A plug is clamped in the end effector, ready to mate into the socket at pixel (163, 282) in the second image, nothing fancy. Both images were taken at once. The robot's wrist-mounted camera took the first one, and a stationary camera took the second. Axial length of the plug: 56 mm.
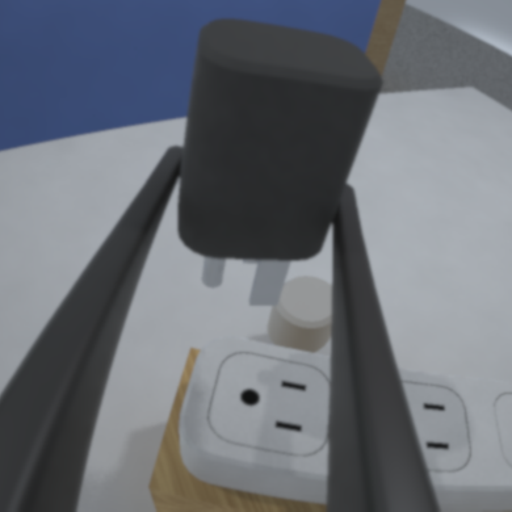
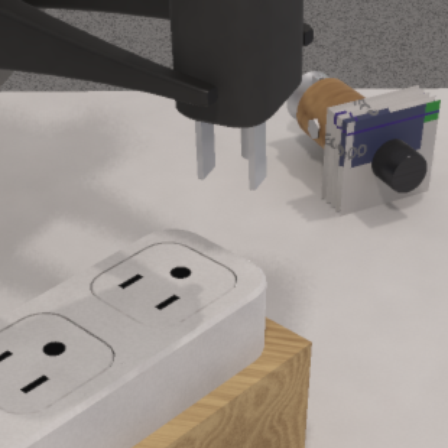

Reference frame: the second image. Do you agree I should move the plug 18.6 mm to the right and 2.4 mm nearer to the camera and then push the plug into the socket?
No. That move goes the wrong way. Turn the plug 18 deg clockwise, as seen from its top. Move the plug 18.6 mm to the left and 2.4 mm nearer to the camera. Then guide it straight in.
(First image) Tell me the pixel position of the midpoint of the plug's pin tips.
x=237, y=282
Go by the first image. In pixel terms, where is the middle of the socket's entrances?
x=272, y=401
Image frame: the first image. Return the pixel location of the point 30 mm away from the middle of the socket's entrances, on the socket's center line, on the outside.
x=293, y=337
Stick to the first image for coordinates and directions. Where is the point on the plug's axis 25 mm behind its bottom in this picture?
x=255, y=197
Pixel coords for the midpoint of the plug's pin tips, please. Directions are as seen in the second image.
x=241, y=168
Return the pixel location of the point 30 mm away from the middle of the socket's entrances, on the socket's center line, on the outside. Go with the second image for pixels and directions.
x=160, y=175
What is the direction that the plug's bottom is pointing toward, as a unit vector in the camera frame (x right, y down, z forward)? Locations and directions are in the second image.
[0.05, 0.77, 0.63]
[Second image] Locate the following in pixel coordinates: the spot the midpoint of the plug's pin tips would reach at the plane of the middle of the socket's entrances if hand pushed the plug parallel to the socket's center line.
x=239, y=276
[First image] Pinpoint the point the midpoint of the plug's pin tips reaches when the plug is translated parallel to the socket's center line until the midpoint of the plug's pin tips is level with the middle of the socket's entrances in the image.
x=226, y=354
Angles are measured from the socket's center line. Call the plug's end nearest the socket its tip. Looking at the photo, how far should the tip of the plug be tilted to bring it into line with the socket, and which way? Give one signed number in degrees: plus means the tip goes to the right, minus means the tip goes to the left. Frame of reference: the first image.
2°
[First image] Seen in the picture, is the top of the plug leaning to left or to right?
right
